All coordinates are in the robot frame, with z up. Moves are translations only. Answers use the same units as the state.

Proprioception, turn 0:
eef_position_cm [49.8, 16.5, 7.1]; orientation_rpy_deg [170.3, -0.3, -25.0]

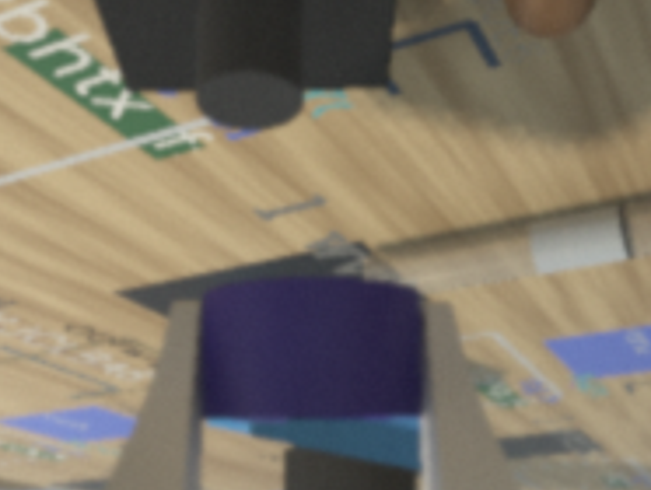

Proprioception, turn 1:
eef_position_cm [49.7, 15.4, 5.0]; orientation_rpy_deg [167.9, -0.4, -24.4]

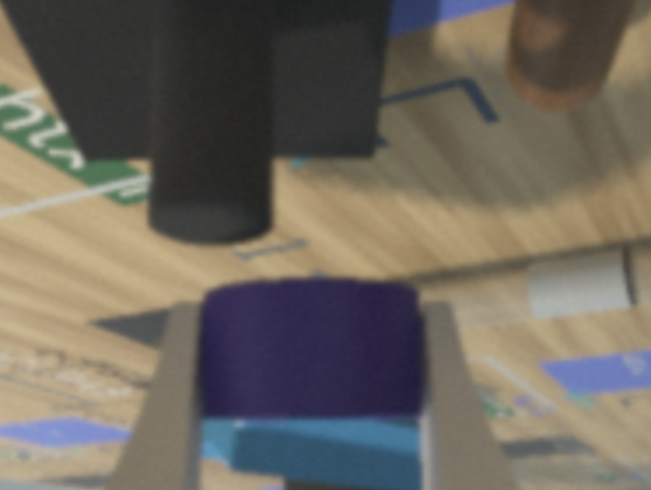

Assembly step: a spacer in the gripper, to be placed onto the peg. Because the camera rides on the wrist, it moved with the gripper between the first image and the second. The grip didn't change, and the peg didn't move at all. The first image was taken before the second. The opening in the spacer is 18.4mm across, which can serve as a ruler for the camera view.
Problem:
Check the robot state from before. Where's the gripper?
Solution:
[49.7, 15.4, 5.0]
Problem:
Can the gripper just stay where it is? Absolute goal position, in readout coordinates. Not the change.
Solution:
[49.7, 15.4, 5.0]
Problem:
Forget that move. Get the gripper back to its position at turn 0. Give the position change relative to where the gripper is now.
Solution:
[0.1, 1.1, 2.1]
